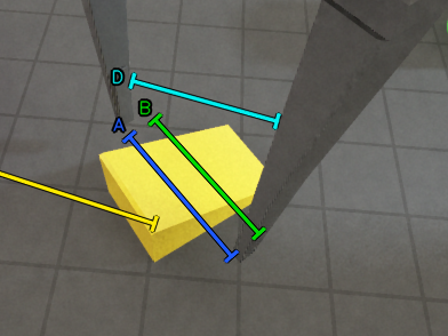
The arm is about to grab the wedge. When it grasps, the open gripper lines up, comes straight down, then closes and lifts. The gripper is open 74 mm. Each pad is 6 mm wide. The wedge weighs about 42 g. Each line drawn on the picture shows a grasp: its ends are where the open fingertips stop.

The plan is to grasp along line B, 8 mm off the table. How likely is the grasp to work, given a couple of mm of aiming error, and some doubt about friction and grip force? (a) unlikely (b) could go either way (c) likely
c
